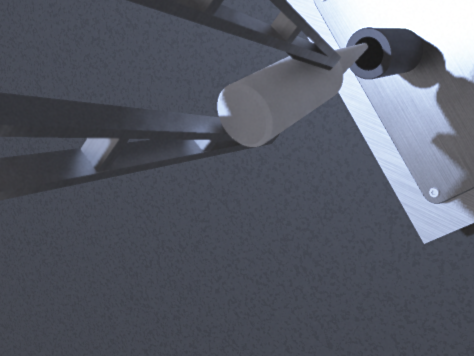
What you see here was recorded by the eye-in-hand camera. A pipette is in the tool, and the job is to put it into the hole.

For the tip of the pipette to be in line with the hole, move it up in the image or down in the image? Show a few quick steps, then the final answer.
Tip at (364, 46), hole at (367, 53)
Gap along the axis ≈ 7.3 mm
Pushed straight in, it lands at (374, 45)
Its miss has a component of 7.4 px up in the image
Scale that way ≈ 3.06 px/mm
Offset = 7.4 / 3.06 = 2.4 mm
So: down
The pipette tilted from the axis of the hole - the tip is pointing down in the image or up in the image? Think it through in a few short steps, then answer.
Tip at (364, 46)
50 mm back along its center line: (278, 96)
If it were straight, that would be at (276, 51)
The difference has a component of 44.9 px down in the image
At about 4.27 px/mm, that's 44.9 / 4.27 = 10.5 mm
Its tail end leans asin(10.5 / 50) = 12° that way, so its tip points up in the image
So: up
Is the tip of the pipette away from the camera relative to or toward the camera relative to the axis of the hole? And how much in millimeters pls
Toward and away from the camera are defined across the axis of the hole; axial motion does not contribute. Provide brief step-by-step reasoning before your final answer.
Tip at (364, 46), hole at (367, 53)
Gap along the axis ≈ 7.3 mm
Pushed straight in, it lands at (374, 45)
Its miss has a component of 6.8 px toward the camera
Scale that way ≈ 2.75 px/mm
Offset = 6.8 / 2.75 = 2.5 mm
So: 2.5 mm toward
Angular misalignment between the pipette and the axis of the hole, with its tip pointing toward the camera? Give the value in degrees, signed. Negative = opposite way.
2
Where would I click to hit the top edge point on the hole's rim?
(366, 36)
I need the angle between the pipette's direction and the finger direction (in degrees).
24
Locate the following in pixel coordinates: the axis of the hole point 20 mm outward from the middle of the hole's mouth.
(340, 56)
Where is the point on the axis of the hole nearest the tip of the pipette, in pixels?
(358, 54)
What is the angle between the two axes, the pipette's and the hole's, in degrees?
12
